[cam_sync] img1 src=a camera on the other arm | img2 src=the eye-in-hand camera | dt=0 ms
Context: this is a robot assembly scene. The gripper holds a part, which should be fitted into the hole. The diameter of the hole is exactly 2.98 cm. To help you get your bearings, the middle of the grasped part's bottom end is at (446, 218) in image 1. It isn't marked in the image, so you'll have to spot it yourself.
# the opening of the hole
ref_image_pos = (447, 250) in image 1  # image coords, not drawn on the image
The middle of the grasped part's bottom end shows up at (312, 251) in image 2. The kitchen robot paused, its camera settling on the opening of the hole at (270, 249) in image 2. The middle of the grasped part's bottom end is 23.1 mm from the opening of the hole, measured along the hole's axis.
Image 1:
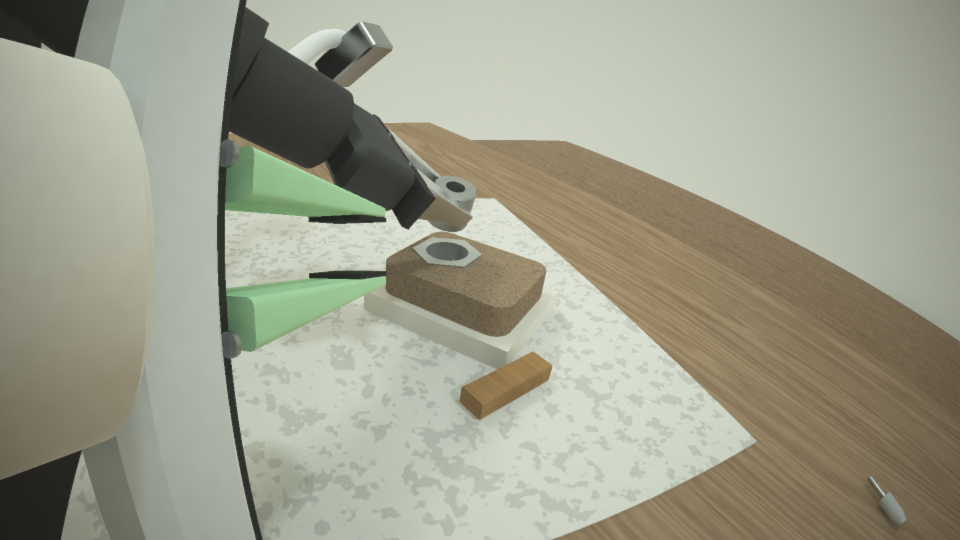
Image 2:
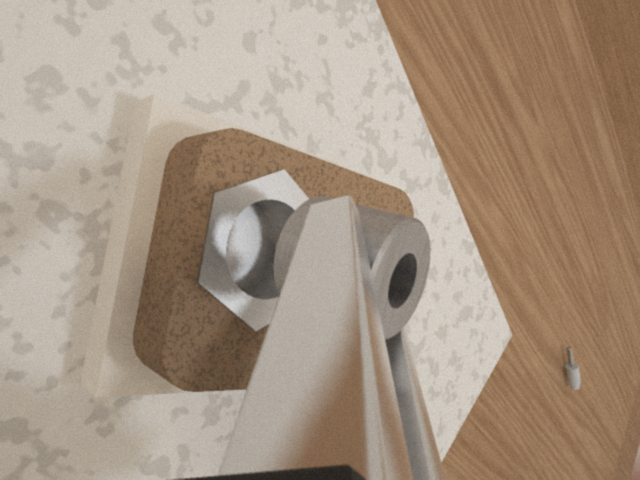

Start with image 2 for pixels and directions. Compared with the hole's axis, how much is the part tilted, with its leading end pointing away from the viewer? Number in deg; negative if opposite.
-14
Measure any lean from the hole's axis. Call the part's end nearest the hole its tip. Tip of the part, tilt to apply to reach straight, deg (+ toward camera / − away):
-14°
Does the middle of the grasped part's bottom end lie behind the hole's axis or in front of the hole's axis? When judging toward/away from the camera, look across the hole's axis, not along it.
In front
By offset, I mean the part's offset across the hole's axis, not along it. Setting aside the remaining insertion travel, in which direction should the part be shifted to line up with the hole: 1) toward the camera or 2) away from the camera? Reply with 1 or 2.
2
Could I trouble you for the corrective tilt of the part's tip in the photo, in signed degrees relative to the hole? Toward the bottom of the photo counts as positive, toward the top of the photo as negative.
+9°
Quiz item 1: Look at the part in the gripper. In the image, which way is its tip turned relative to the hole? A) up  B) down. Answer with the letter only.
A
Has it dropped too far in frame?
No
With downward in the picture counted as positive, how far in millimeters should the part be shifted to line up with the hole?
+1.0 mm
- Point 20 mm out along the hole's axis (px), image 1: (449, 224)
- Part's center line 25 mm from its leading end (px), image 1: (455, 188)
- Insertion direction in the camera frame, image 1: [-0.12, 0.88, 0.46]
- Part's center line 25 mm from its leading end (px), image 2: (398, 279)
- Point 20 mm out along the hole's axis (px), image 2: (313, 255)
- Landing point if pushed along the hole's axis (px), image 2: (261, 244)
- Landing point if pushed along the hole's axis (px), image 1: (443, 249)
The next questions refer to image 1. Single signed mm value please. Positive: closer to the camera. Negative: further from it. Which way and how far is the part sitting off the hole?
-2.4
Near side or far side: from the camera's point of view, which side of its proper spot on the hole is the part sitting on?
Far side
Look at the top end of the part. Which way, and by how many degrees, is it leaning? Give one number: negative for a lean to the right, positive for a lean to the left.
-8°
